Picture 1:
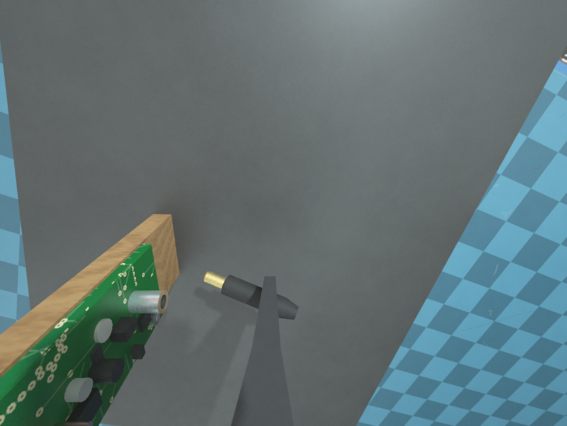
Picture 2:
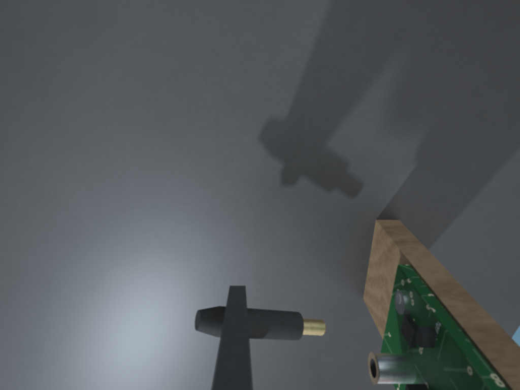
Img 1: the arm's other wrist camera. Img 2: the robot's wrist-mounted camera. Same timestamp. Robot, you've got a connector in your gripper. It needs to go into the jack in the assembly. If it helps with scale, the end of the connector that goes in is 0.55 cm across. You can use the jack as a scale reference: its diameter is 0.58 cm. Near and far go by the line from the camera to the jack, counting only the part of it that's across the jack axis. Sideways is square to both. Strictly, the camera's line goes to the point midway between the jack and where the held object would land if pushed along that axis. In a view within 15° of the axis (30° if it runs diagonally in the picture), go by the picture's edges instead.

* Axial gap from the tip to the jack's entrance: 12.6 mm
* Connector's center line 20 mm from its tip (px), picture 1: (242, 291)
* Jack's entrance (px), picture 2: (373, 368)
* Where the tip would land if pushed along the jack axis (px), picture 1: (179, 275)
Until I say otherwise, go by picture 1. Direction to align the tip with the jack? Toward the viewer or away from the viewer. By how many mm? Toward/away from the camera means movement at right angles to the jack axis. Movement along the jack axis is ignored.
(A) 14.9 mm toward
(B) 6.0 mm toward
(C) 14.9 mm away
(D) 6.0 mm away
A
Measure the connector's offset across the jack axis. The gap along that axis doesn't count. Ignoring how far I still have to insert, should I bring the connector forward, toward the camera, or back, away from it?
I should bring it forward.
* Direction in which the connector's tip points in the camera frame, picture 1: [-0.93, -0.35, 0.09]
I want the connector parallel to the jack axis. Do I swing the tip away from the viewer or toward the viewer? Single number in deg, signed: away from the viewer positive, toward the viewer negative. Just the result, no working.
-1.7
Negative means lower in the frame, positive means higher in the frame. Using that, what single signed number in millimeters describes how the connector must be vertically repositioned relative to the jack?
-11.4 mm
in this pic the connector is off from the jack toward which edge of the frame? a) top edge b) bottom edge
a
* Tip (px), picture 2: (323, 327)
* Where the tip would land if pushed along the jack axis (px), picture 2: (356, 327)
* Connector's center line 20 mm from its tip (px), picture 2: (274, 324)
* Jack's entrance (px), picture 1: (163, 301)
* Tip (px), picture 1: (205, 275)
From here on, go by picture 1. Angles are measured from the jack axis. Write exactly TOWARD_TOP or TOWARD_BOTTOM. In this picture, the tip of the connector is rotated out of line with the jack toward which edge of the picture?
TOWARD_TOP
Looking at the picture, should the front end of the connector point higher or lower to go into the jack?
lower
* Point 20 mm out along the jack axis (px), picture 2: (312, 368)
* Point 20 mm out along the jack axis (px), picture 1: (211, 301)
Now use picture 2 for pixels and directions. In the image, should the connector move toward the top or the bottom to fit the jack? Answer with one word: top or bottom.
bottom
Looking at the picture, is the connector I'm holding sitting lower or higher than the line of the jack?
higher
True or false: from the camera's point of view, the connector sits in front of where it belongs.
False
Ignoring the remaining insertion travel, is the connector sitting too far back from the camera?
Yes.
